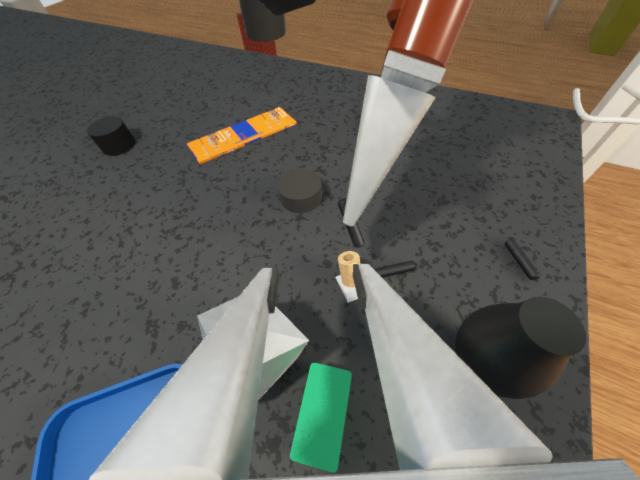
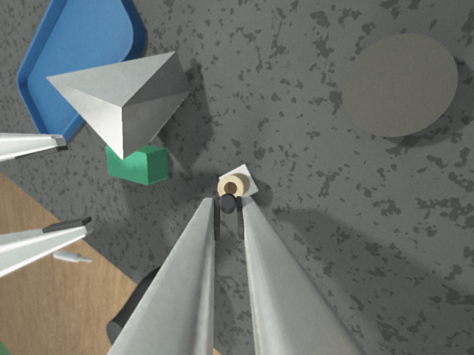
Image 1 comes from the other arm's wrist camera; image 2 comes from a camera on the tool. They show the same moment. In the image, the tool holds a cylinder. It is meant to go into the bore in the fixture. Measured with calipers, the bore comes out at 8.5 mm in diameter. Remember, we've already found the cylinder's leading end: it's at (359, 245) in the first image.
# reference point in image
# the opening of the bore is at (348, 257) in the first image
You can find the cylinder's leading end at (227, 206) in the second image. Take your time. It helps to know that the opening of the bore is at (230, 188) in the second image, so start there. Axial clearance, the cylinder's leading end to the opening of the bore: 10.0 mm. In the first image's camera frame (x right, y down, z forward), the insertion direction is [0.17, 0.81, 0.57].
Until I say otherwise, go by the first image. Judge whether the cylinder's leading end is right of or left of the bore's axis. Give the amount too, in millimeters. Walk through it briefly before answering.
Tip at (359, 245), bore at (348, 257)
Gap along the axis ≈ 10.0 mm
Pushed straight in, it lands at (361, 256)
Its miss has a component of 12.6 px right
Scale that way ≈ 1.34 px/mm
Offset = 12.6 / 1.34 = 9.4 mm
So: 9.4 mm right
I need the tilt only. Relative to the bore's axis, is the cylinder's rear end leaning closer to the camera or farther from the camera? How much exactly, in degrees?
16 degrees farther
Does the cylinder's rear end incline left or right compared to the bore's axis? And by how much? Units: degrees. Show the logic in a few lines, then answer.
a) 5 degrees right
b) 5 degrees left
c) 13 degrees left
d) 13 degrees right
Tip at (359, 245)
30 mm back along its center line: (345, 208)
If it were straight, that would be at (355, 210)
The difference has a component of 9.6 px left
At about 1.47 px/mm, that's 9.6 / 1.47 = 6.5 mm
Its rear end leans asin(6.5 / 30) = 13° that way, so its tip points right
So: c
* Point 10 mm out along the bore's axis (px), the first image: (346, 247)
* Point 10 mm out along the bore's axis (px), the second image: (226, 190)
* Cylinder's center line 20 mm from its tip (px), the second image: (228, 204)
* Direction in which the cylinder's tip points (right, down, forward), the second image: [-0.02, 0.18, 0.98]
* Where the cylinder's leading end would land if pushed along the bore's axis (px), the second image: (231, 203)
